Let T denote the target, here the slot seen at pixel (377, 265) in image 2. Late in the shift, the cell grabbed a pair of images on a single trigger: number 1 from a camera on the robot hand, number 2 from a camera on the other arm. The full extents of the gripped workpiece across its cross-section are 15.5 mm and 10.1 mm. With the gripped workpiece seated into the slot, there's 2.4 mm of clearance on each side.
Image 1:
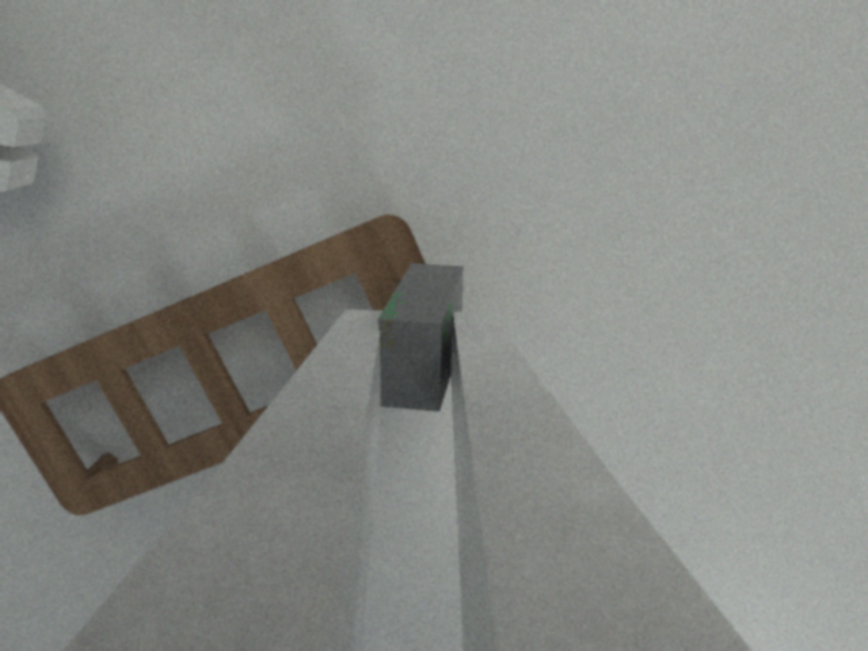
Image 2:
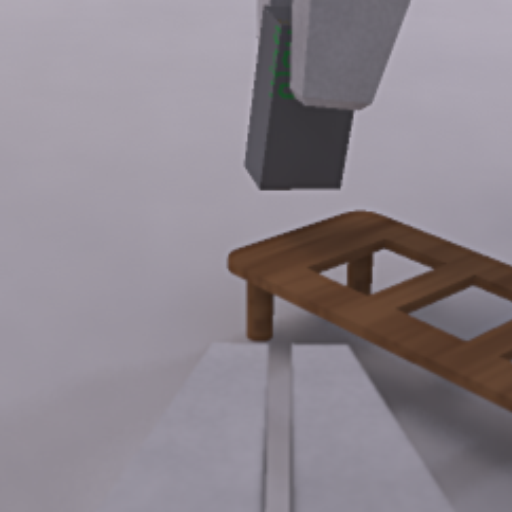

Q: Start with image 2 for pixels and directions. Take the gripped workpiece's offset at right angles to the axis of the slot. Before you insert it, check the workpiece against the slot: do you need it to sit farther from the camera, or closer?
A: Closer
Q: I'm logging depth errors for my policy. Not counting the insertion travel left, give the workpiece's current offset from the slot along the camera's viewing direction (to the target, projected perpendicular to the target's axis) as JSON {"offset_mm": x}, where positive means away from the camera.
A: {"offset_mm": 15.2}
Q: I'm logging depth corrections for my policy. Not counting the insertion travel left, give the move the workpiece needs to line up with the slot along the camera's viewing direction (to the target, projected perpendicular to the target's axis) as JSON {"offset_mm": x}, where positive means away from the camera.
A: {"offset_mm": -15.2}
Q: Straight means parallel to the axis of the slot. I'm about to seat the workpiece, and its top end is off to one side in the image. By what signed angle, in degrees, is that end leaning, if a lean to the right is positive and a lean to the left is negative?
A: 7°
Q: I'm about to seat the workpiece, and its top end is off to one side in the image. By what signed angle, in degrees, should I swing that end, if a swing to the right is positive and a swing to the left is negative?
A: -7°
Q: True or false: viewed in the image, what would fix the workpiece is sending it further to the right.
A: True
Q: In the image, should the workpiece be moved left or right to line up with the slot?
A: Right
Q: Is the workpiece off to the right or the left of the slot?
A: It's off to the left.
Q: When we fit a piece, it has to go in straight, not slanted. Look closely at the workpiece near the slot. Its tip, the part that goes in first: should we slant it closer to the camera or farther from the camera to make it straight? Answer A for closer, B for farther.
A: A
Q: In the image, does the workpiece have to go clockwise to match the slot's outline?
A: No.
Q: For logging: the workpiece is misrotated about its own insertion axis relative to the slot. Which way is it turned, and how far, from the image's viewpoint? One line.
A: clockwise 24 degrees
